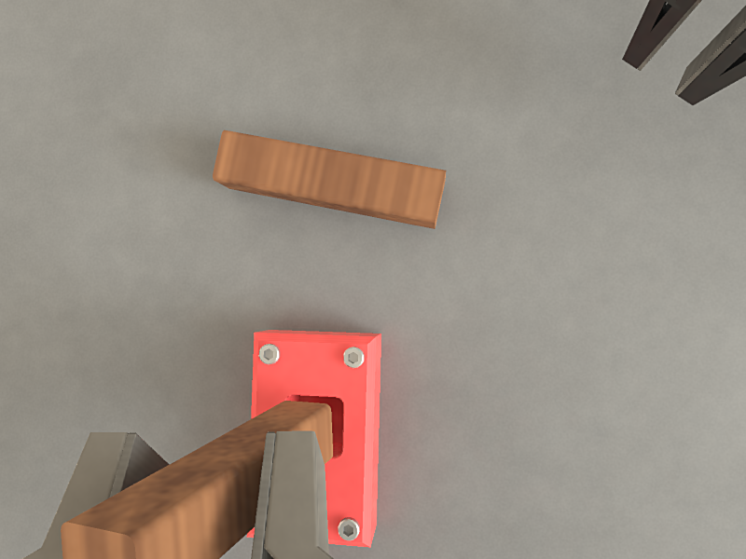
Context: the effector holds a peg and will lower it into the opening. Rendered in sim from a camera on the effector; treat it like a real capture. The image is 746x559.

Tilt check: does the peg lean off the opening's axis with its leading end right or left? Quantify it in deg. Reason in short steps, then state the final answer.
Leading end at (306, 429)
50 mm back along its center line: (167, 528)
If it were straight, that would be at (233, 502)
The difference has a component of 70.5 px left
At about 5.64 px/mm, that's 70.5 / 5.64 = 12.5 mm
Its tail end leans asin(12.5 / 50) = 14° that way, so its leading end points right
Answer: 14° right

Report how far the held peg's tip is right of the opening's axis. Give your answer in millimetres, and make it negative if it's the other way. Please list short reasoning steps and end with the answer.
Leading end at (306, 429), opening at (313, 426)
Gap along the axis ≈ 3.8 mm
Pushed straight in, it lands at (310, 426)
Its miss has a component of 3.4 px left
Scale that way ≈ 3.66 px/mm
Offset = 3.4 / 3.66 = 0.9 mm
Answer: -0.9

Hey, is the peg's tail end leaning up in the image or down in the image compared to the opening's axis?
down

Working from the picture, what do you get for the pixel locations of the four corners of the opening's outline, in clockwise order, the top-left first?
(285, 394), (343, 397), (341, 458), (283, 454)

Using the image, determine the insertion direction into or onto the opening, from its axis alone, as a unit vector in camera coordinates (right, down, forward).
[0.12, 0.04, 0.99]

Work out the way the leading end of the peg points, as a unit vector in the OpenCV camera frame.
[0.36, -0.07, 0.93]

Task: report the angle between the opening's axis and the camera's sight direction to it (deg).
18

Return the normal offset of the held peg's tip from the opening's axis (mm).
0.9
